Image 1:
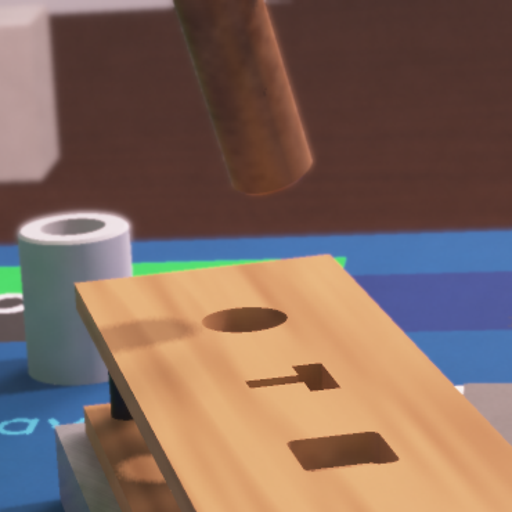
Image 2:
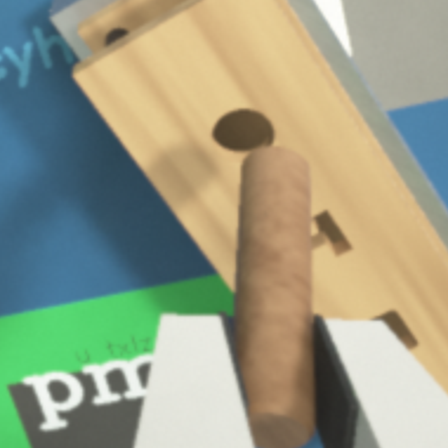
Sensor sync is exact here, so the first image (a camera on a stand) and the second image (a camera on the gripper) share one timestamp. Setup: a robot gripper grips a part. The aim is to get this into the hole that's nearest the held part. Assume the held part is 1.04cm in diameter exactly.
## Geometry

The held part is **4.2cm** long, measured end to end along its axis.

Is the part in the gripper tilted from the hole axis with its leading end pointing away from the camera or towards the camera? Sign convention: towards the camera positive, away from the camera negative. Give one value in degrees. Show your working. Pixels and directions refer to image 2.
If it were straight, the part would be seen about 33° from end-on
It's seen about 48° from end-on
Its tail end leans 48 - 33 = 15° away from the camera, so its leading end points towards the camera
Answer: 15
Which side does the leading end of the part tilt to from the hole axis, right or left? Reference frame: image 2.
right
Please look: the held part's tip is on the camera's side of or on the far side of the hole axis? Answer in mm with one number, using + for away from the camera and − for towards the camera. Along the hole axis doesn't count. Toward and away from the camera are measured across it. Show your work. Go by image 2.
Image 2: leading end at (275, 166), hole at (242, 136)
Image 1: leading end at (273, 177), hole at (244, 319)
Let g be the gap along the axis, d the offset away from image 2's camera, and s the offset to the right in image 2
s ≈ 3.9 mm
In image 2 it looks 5.3 mm out along the axis: 0.52 g + 0.85 d - 0.02 s = 5.3
In image 1 it looks 17.4 mm out along the axis: 0.96 g - 0.29 d - 0.04 s = 17.4
Solving: g = 17.0 mm, d = -4.1 mm
Answer: -4.1
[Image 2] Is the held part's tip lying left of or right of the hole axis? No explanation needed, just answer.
right
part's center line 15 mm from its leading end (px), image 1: (239, 70)
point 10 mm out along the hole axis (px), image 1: (240, 242)
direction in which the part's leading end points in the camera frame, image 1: [0.34, 0.80, 0.50]
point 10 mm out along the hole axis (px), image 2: (250, 168)
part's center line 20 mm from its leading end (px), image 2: (273, 277)
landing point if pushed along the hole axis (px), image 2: (260, 110)
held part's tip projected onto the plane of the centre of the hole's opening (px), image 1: (279, 309)
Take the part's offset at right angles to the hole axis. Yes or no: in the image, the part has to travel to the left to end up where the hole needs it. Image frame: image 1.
Yes
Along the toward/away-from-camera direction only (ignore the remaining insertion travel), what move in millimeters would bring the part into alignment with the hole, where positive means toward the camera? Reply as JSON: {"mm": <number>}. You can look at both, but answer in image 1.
{"mm": 3.6}
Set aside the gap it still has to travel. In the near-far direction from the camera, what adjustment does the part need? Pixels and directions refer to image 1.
Move it nearer the camera.
